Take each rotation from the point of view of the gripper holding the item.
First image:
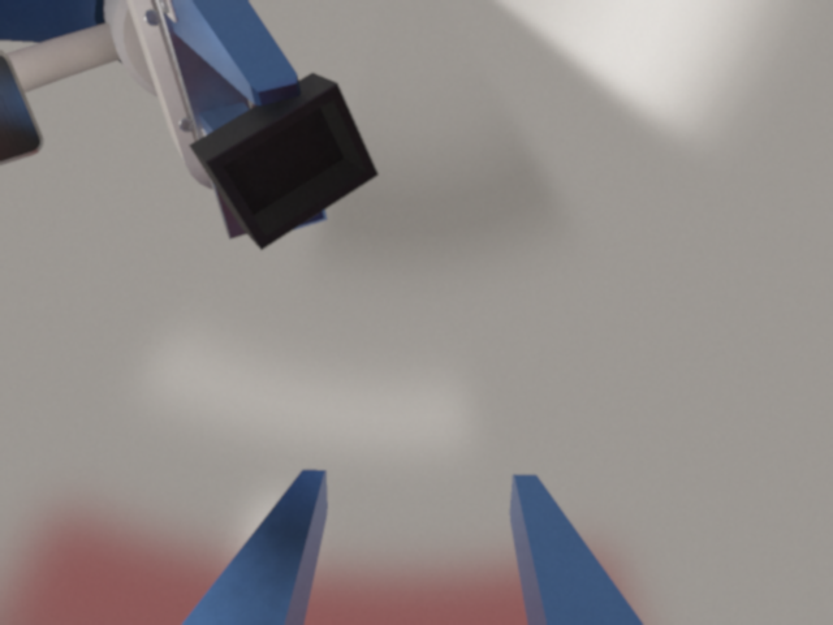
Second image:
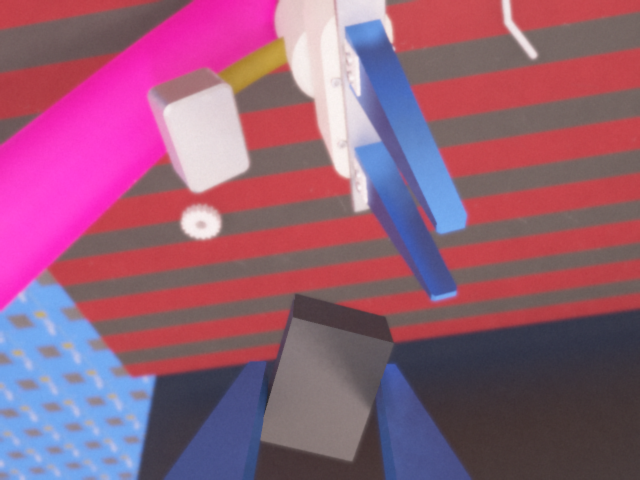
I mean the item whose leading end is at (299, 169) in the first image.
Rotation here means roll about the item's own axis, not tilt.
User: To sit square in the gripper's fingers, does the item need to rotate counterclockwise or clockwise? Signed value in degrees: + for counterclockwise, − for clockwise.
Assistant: 15
